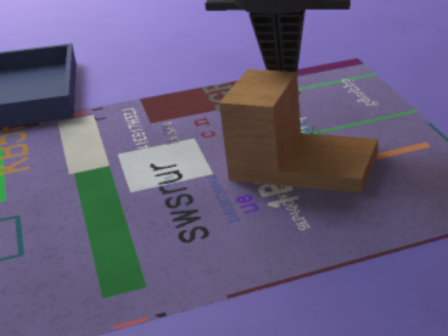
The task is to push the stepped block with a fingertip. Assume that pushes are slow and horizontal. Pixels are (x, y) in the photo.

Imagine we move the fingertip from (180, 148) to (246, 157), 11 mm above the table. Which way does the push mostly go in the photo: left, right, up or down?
right

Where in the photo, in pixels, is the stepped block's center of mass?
(278, 133)

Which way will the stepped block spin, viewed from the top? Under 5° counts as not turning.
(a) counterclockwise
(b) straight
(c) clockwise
a
